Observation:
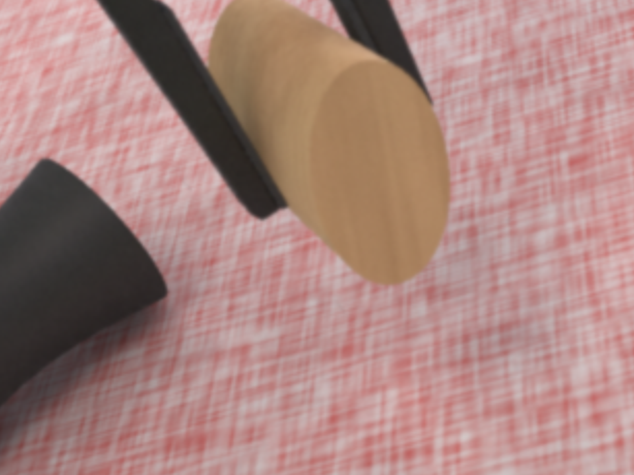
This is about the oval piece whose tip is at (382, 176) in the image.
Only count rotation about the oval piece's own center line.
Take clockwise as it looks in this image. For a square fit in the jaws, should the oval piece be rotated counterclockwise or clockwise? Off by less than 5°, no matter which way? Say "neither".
Counterclockwise

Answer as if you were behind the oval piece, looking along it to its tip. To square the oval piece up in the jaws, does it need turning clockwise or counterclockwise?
Clockwise

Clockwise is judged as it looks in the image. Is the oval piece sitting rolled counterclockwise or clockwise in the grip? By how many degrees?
Clockwise, 18°
